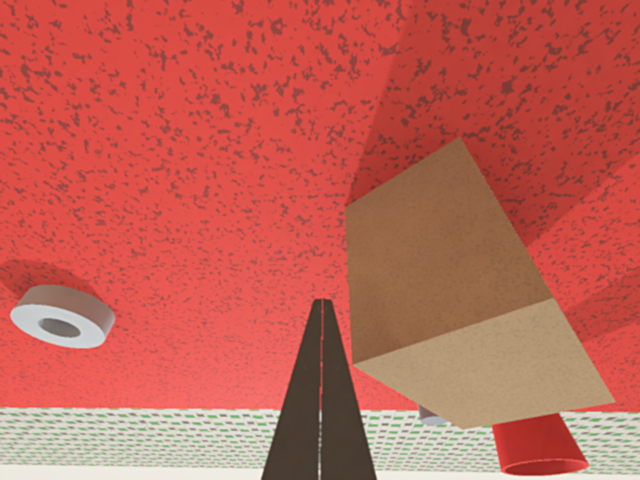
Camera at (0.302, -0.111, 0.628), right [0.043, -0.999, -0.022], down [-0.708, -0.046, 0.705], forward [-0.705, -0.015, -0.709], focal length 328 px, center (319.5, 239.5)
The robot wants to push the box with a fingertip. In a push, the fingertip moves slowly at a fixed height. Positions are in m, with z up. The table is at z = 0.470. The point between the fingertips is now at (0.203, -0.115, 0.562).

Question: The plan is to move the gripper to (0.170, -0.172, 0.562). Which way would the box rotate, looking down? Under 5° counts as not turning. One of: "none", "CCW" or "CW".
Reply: none
